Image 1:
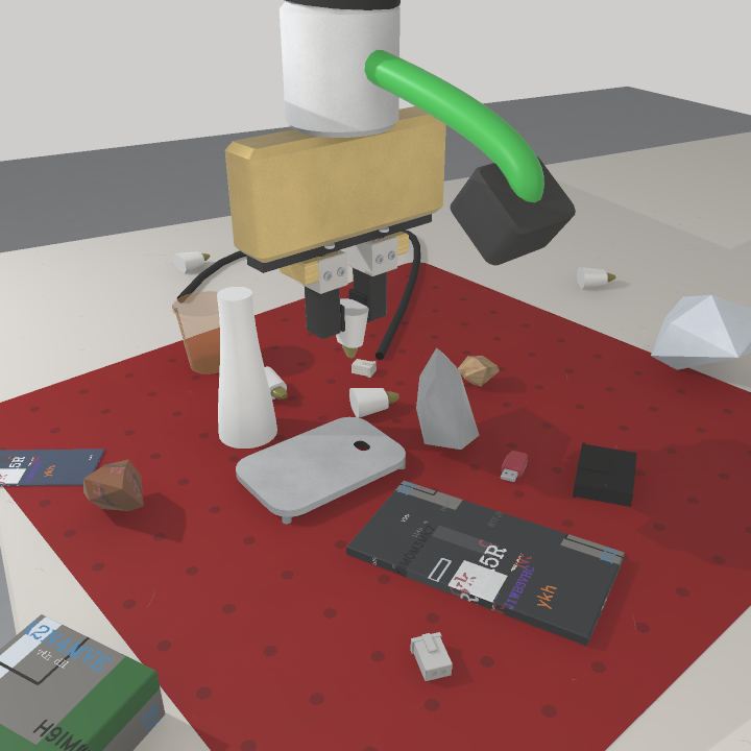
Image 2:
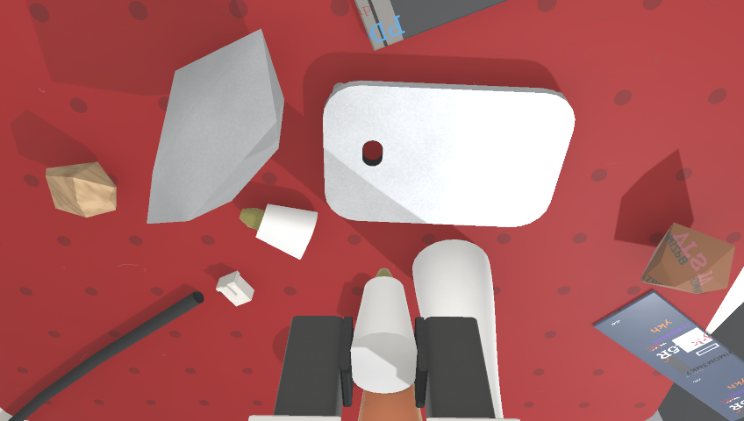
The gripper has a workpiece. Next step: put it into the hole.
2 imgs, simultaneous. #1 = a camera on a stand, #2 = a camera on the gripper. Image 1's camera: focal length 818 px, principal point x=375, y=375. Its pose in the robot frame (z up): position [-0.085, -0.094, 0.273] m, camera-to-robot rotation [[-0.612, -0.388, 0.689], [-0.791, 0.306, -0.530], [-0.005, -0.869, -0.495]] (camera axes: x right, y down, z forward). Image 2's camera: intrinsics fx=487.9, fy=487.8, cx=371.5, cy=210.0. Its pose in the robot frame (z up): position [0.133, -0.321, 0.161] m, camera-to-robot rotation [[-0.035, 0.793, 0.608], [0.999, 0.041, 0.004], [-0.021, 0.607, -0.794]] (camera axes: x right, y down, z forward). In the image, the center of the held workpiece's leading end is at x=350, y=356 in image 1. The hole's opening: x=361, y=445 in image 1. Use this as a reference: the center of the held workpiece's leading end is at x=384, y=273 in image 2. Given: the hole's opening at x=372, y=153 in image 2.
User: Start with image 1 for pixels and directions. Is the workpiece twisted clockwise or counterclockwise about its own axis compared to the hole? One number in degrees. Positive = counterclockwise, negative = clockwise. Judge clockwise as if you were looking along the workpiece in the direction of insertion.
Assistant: +3
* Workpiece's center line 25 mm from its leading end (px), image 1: x=349, y=313
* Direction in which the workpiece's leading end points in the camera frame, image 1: [0.01, 0.87, 0.49]
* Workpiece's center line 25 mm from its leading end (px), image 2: x=383, y=351
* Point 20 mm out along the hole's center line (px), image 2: x=371, y=184
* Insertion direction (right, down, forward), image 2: [0.02, -0.61, 0.79]
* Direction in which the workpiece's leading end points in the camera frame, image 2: [0.02, -0.61, 0.79]
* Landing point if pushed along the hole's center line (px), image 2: x=384, y=161
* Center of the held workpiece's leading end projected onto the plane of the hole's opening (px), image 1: x=352, y=446
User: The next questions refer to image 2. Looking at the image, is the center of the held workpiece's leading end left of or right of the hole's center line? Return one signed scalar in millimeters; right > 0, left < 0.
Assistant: +4.3
